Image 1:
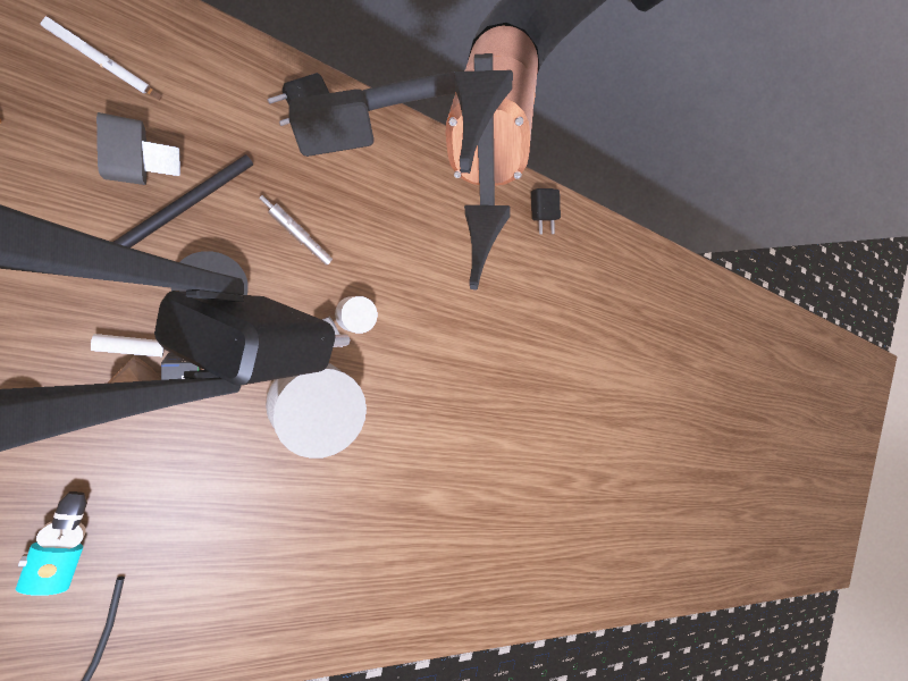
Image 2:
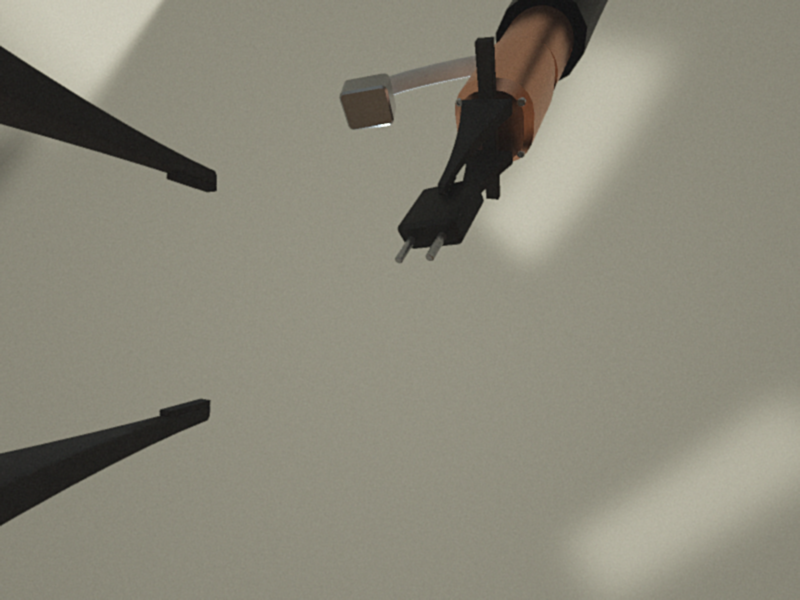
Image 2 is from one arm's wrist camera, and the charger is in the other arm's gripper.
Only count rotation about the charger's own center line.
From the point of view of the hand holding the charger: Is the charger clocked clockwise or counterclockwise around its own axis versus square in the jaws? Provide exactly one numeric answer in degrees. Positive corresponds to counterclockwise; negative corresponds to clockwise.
-18
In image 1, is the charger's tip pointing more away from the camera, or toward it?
away
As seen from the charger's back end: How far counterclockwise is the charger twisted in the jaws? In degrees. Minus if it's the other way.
-18
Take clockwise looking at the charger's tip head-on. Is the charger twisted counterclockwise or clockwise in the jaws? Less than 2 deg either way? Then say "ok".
counterclockwise
